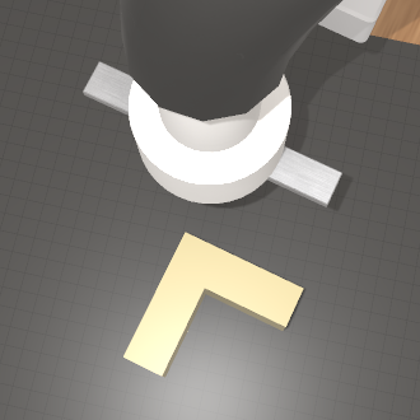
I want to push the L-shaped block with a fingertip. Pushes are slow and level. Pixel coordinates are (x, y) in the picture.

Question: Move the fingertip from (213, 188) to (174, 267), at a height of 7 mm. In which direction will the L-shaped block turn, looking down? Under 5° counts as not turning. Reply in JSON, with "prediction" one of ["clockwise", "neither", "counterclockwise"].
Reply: {"prediction": "counterclockwise"}
